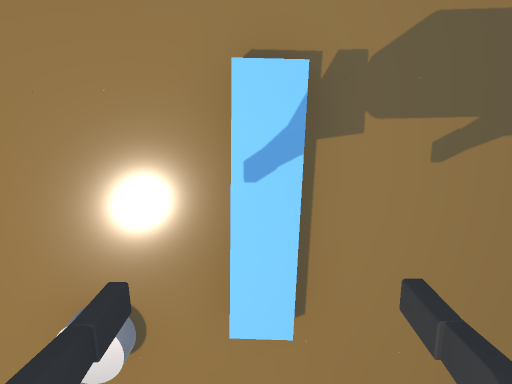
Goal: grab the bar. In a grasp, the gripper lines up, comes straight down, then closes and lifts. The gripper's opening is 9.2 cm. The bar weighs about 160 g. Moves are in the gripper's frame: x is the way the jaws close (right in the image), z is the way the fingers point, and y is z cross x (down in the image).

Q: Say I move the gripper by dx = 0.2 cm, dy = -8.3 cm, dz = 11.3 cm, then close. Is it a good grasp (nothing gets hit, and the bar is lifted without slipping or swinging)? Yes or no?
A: Yes

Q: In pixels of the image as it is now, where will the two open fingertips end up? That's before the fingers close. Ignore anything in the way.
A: [190, 78] and [339, 74]
